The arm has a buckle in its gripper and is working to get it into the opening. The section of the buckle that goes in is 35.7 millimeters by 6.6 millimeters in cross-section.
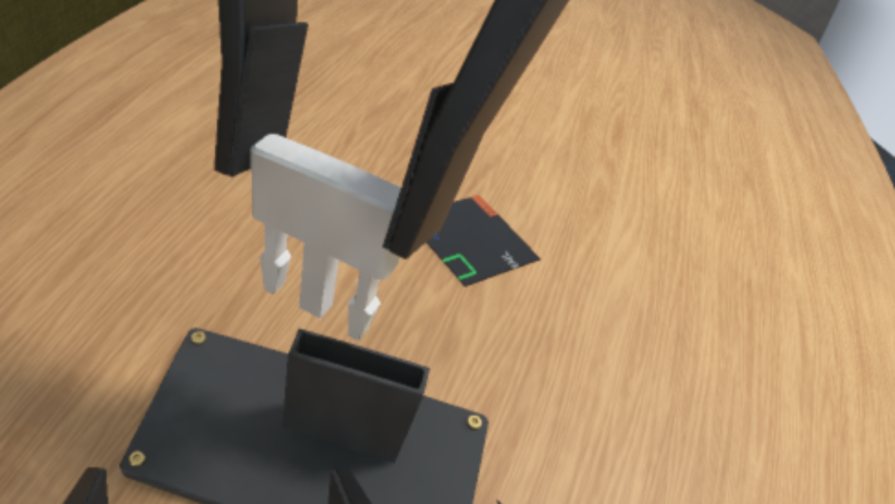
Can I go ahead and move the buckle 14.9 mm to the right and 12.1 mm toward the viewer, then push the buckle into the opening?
No. Twist the buckle 16° anticlockwise, as seen from its upper end. Then make that move, and guide it straight in.
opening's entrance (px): [360, 360]
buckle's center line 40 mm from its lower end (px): [327, 198]
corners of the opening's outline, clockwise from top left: [301, 331], [425, 369], [420, 390], [293, 351]
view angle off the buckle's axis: 41°
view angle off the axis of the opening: 37°

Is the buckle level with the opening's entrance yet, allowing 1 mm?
no
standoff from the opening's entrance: 4.8 mm
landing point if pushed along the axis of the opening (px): [314, 318]
